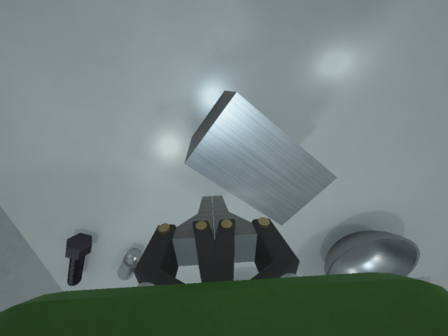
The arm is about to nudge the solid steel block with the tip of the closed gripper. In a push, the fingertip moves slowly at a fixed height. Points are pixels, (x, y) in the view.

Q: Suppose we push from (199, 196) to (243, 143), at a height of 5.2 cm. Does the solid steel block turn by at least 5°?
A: Yes.
